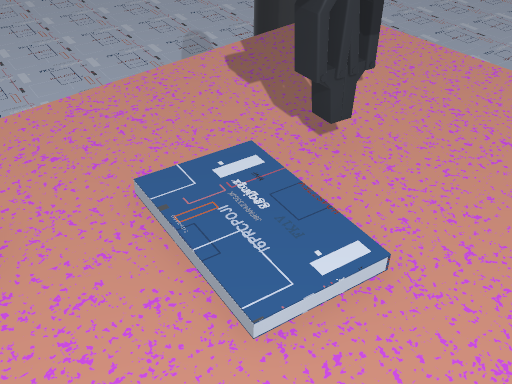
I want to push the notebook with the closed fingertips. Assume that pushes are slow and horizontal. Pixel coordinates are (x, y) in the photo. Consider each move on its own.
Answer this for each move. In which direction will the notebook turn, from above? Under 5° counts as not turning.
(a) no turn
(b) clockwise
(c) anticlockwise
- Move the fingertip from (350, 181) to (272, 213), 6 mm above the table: a
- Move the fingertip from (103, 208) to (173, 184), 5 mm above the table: b
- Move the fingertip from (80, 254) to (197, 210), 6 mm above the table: b
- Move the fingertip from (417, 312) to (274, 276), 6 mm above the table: b
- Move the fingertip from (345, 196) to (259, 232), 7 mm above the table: b
